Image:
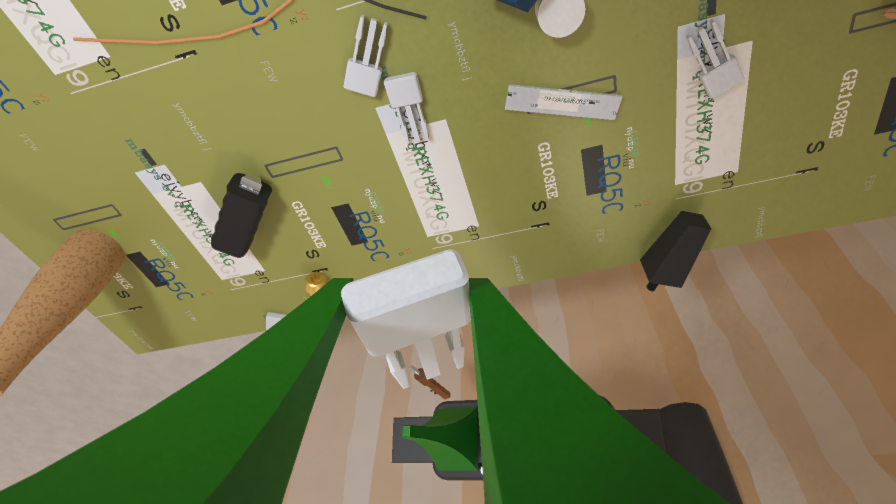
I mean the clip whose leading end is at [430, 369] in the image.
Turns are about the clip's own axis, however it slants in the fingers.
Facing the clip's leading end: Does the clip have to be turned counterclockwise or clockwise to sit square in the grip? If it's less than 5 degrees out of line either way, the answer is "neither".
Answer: Counterclockwise
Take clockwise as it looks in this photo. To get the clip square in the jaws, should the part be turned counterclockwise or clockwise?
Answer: Clockwise
